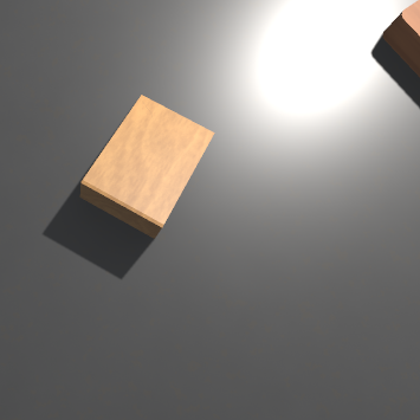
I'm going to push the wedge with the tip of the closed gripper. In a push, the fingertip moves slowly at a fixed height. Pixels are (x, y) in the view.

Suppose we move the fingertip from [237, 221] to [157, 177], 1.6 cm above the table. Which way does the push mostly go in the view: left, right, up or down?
left

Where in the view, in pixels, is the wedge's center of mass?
[141, 174]

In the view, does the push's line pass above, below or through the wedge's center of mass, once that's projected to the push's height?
Through it

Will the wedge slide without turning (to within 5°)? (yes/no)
yes
